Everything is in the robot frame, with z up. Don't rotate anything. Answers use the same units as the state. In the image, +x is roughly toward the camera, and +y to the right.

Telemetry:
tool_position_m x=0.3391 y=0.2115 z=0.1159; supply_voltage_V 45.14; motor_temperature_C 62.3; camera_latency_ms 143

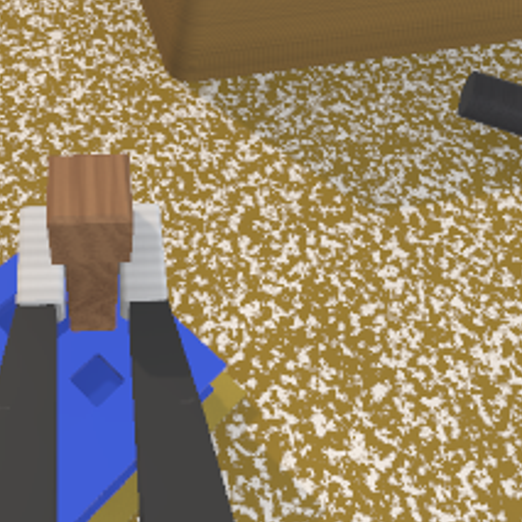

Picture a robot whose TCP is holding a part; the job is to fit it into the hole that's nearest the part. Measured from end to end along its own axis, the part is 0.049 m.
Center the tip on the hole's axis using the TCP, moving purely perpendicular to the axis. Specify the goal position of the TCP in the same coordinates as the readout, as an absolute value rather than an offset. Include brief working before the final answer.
Now at x=0.3391 y=0.2115 z=0.1159
Move by x=-0.0007 y=0.0030 z=0.0000
x: 0.3391 - 0.0007 = 0.3384
y: 0.2115 + 0.0030 = 0.2145
z: 0.1159 + 0.0000 = 0.1159
So: x=0.3384 y=0.2145 z=0.1159

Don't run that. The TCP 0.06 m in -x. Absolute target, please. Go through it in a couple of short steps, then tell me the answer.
Now at x=0.3391 y=0.2115 z=0.1159
Move by x=-0.0600 y=0.0000 z=0.0000
x: 0.3391 - 0.0600 = 0.2791
y: 0.2115 + 0.0000 = 0.2115
z: 0.1159 + 0.0000 = 0.1159
So: x=0.2791 y=0.2115 z=0.1159
